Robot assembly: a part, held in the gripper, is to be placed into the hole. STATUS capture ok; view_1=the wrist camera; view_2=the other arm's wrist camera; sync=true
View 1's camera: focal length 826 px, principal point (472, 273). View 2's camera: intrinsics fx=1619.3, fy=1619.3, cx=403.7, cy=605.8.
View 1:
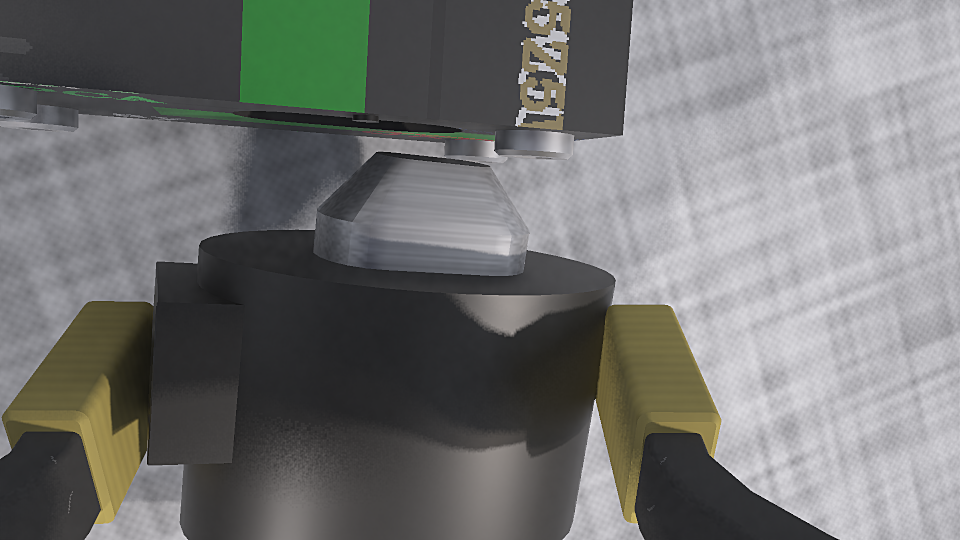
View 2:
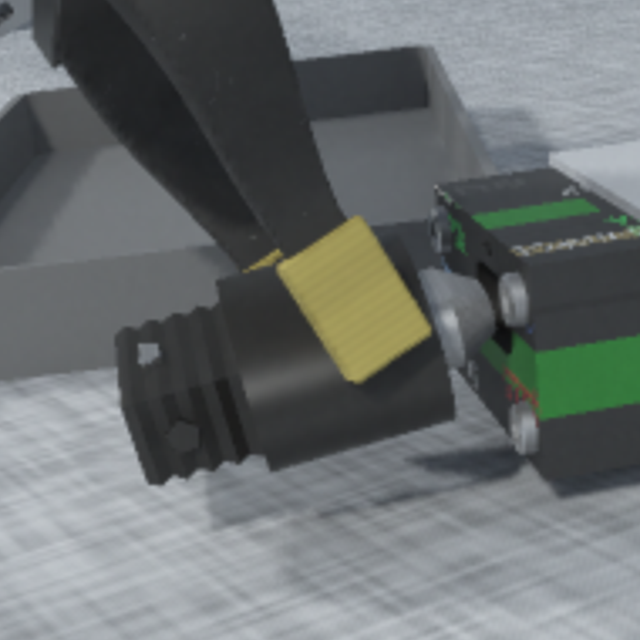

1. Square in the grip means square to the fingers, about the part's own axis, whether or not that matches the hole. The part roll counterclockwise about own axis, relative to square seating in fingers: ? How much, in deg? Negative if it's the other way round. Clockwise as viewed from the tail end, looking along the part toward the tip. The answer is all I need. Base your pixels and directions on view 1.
-19
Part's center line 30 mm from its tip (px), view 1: (393, 482)
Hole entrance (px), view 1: (351, 122)
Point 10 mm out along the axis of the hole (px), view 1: (345, 239)
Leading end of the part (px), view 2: (485, 305)
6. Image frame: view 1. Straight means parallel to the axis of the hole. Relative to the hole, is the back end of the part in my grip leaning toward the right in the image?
No
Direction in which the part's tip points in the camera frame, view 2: [0.96, -0.28, 0.04]
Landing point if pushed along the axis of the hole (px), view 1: (435, 127)
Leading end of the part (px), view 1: (434, 159)
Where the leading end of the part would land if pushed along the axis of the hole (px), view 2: (505, 302)
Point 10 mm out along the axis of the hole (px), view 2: (422, 319)
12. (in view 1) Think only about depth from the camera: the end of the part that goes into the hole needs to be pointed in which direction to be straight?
Away from the camera
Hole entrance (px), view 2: (494, 307)
